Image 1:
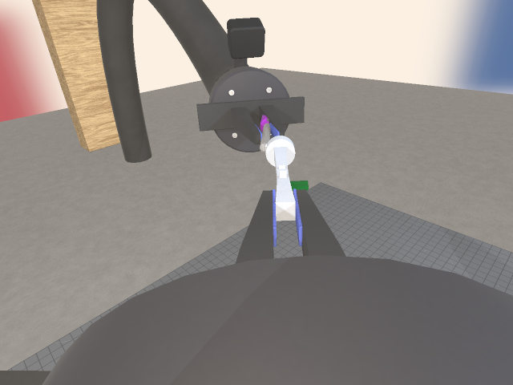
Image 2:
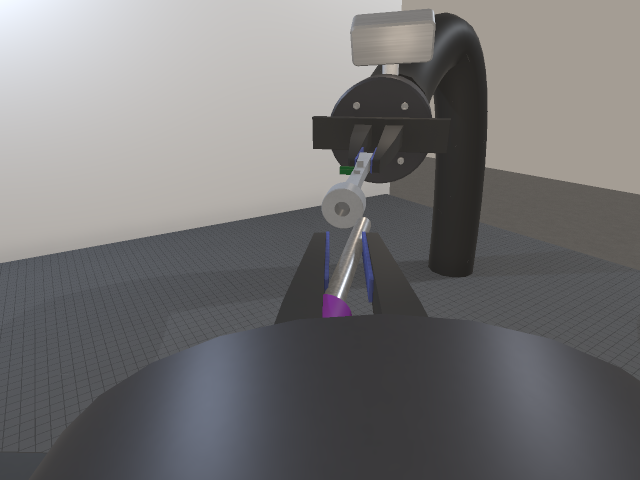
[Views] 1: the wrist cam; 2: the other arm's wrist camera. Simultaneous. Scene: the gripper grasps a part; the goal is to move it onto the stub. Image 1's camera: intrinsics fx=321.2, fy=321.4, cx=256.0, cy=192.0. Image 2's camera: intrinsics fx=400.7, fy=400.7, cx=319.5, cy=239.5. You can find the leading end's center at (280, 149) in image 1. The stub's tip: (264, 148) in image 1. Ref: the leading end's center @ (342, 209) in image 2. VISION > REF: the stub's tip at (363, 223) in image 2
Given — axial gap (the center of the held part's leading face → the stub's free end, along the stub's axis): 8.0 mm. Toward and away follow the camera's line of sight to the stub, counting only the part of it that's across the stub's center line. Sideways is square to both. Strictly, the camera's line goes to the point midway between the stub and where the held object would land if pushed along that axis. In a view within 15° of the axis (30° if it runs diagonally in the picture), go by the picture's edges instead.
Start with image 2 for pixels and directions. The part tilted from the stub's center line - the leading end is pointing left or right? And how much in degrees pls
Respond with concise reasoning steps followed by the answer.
Leading end at (342, 209)
50 mm back along its center line: (359, 173)
If it were straight, that would be at (361, 173)
The difference has a component of 2.3 px left
At about 2.01 px/mm, that's 2.3 / 2.01 = 1.1 mm
Its tail end leans asin(1.1 / 50) = 1° that way, so its leading end points right
So: Right, 1°
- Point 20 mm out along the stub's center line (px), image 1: (262, 158)
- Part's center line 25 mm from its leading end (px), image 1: (281, 163)
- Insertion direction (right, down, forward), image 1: [0.06, -0.42, 0.90]
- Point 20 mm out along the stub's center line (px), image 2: (371, 204)
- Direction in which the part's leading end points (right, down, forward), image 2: [-0.22, 0.42, -0.88]
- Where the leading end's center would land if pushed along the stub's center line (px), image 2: (337, 216)
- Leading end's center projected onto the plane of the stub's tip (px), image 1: (280, 145)
